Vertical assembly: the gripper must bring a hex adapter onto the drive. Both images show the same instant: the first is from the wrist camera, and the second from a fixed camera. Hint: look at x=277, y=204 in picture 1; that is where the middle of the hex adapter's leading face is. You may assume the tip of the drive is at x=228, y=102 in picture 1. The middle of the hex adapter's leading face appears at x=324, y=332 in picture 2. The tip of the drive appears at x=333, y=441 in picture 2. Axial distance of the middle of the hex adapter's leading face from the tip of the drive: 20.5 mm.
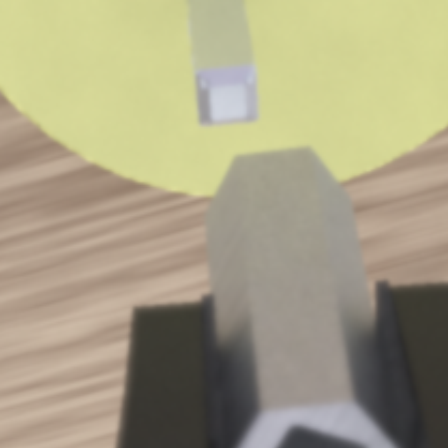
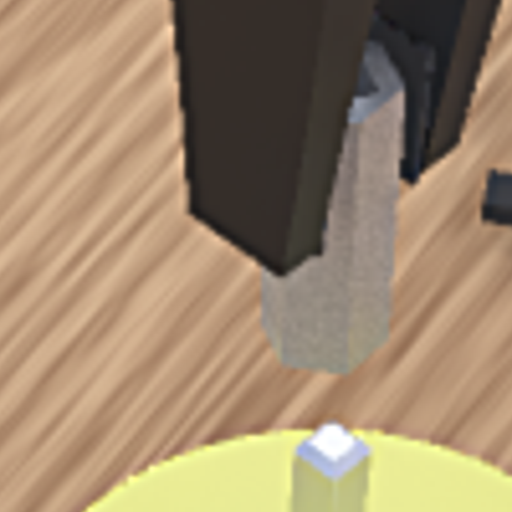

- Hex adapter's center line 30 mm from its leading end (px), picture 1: x=306, y=419
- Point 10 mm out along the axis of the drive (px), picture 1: x=235, y=150
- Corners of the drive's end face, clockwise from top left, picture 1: x=201, y=81, x=251, y=76, x=254, y=123, x=204, y=127
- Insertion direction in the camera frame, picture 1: [-0.05, -0.70, 0.72]
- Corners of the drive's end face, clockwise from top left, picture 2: x=300, y=441, x=331, y=416, x=367, y=441, x=335, y=467
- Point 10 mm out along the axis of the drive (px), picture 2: x=338, y=381
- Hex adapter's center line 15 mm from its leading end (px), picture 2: x=328, y=228
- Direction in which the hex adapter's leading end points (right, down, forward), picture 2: [0.04, 0.65, 0.76]
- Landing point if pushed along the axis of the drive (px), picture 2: x=313, y=457
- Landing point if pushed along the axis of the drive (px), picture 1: x=258, y=99
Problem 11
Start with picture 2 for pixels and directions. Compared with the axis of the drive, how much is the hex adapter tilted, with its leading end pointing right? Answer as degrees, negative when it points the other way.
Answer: 1
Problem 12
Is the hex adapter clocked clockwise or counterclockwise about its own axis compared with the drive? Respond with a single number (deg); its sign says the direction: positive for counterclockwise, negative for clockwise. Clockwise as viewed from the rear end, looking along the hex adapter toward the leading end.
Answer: -28
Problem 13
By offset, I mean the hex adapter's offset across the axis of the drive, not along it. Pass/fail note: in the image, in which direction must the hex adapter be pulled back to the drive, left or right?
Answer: Right
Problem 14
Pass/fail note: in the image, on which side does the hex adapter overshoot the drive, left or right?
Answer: Left
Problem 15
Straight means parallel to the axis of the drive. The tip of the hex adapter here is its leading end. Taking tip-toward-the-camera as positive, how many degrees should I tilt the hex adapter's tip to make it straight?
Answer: -2 degrees
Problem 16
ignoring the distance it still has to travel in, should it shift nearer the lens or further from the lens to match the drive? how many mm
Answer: further from the lens, 2 mm
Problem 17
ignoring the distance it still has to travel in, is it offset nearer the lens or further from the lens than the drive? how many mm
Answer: nearer the lens, 2 mm
